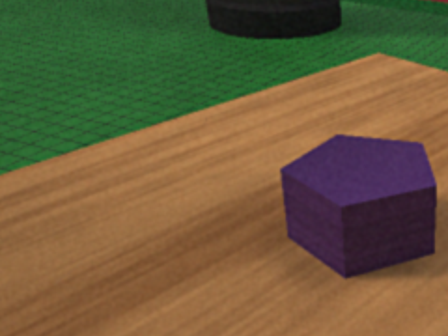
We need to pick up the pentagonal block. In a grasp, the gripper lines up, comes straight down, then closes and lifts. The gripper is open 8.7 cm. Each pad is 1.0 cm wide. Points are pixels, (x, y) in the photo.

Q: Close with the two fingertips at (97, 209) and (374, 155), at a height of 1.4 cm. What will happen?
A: A finger catches its edge, and pushes it aside.
